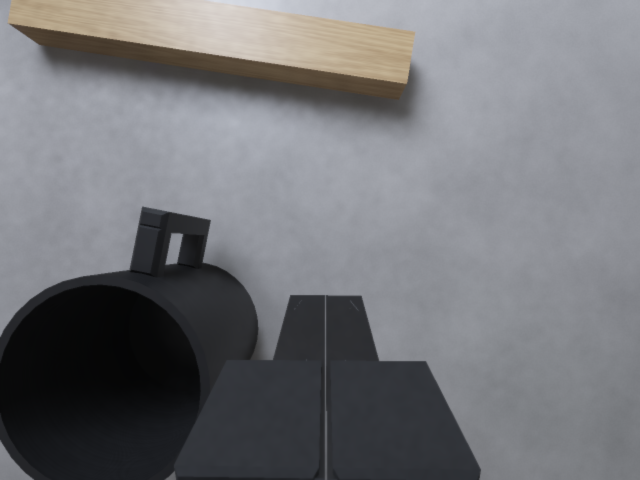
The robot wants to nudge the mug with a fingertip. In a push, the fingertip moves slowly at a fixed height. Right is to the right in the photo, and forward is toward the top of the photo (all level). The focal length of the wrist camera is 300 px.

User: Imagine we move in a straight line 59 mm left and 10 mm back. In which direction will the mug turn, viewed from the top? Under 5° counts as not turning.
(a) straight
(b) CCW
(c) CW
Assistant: a

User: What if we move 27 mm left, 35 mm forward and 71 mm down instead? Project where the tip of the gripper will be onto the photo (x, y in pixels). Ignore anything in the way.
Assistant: (282, 233)

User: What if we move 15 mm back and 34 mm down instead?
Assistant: (325, 330)

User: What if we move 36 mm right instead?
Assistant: (418, 317)

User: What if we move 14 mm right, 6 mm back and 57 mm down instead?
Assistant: (349, 302)

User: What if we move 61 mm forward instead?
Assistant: (325, 161)

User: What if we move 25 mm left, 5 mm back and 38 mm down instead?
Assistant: (277, 307)

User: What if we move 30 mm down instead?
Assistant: (325, 301)

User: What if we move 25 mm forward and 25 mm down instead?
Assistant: (325, 250)
